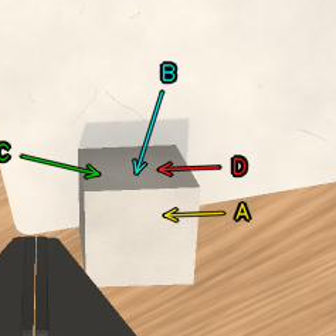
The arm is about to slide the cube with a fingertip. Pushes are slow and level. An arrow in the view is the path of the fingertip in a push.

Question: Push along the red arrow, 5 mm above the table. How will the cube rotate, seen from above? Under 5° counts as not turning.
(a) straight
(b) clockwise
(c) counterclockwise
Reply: c
